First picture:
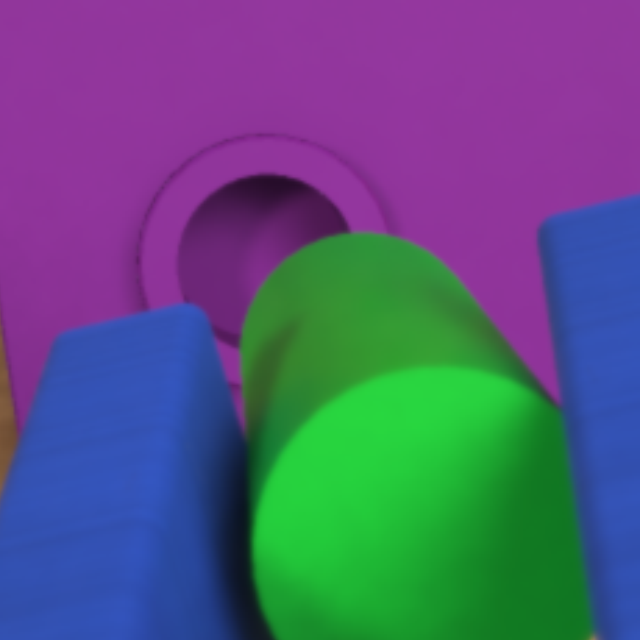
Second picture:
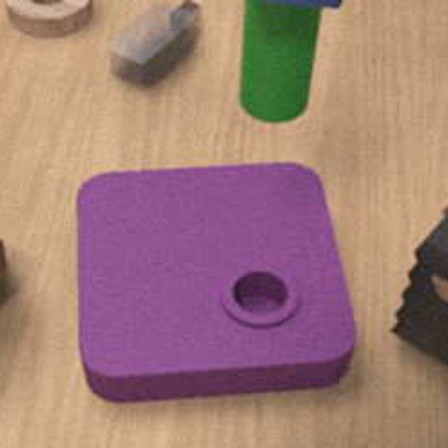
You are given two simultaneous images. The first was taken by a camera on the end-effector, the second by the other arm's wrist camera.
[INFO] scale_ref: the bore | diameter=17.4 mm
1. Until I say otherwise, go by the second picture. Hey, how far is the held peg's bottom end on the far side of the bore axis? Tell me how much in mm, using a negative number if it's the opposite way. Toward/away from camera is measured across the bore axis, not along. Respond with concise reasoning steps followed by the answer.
Leading end at (273, 98), bore at (260, 292)
Gap along the axis ≈ 67.3 mm
Pushed straight in, it lands at (258, 287)
Its miss has a component of 4.7 px to the far side
Scale that way ≈ 2.47 px/mm
Offset = 4.7 / 2.47 = 1.9 mm
Answer: +1.9
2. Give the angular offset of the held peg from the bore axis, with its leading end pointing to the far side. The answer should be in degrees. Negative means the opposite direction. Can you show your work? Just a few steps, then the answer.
If it were straight, the held peg would be seen about 54° from end-on
It's seen about 51° from end-on
Its back end leans 54 - 51 = 3° to the near side, so its leading end points to the far side
Answer: +3
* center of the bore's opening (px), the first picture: (267, 263)
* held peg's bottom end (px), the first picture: (362, 353)
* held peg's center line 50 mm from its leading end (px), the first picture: (423, 513)
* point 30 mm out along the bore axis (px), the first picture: (291, 300)
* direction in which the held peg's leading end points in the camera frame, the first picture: [-0.08, -0.09, 0.99]
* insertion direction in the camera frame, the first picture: [-0.12, -0.07, 0.99]
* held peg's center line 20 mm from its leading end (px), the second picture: (281, 22)
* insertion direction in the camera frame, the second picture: [-0.02, 0.52, 0.86]
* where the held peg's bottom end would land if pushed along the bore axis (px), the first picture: (287, 256)
